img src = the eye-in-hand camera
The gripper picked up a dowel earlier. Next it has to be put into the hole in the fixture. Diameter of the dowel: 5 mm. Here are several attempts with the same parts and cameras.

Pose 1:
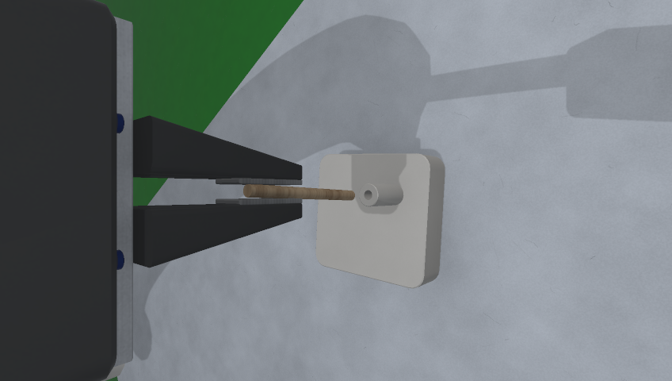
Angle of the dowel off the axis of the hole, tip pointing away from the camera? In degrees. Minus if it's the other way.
1
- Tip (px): (350, 195)

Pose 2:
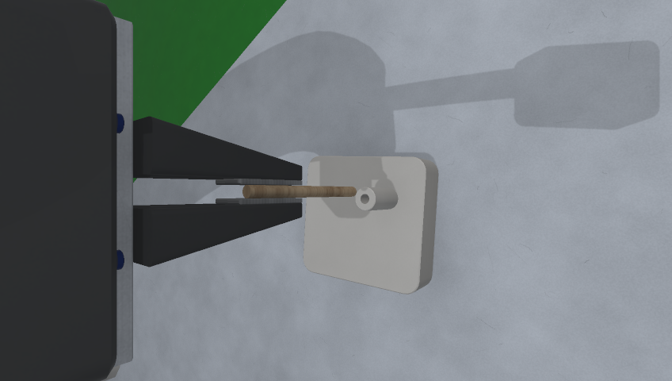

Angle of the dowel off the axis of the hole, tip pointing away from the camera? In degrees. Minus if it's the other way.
-5
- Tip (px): (352, 191)

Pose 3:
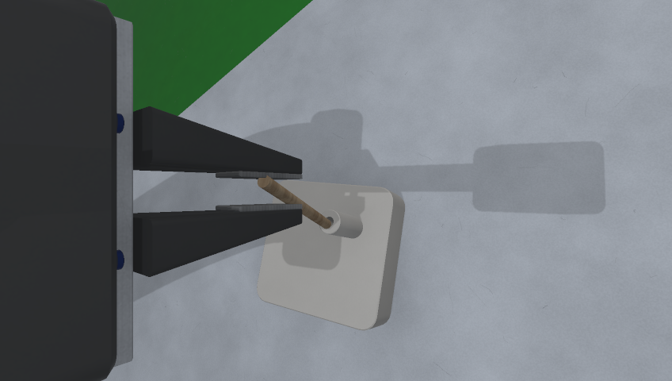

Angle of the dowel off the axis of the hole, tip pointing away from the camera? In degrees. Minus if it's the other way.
7
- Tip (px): (326, 224)

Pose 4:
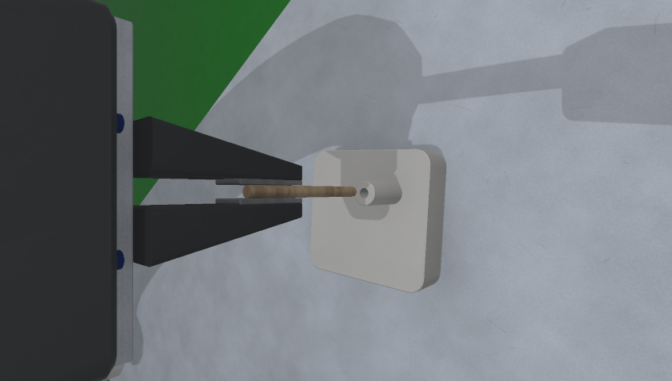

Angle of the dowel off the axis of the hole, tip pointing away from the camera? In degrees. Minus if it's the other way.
0
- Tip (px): (352, 191)

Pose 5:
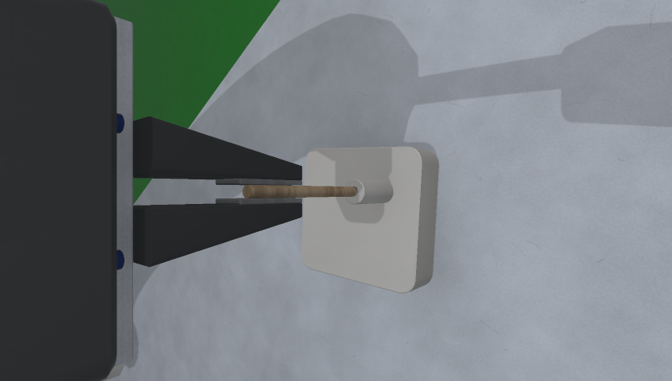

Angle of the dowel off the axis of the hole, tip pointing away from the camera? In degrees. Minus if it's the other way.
0
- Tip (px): (352, 191)
